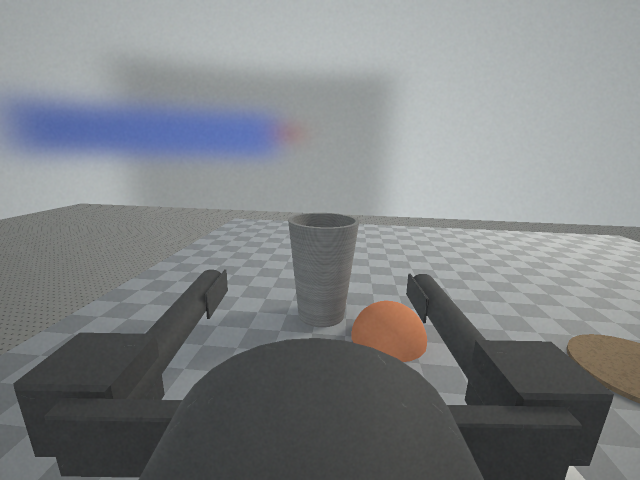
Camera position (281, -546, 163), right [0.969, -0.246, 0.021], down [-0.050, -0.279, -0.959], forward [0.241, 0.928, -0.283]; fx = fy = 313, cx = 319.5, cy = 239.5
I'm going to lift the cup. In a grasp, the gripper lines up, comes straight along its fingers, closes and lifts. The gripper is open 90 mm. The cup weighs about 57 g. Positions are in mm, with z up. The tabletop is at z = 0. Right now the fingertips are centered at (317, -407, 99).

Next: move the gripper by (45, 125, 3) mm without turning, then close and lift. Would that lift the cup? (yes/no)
yes

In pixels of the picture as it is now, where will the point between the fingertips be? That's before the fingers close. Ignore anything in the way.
(333, 219)

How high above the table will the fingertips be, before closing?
102 mm
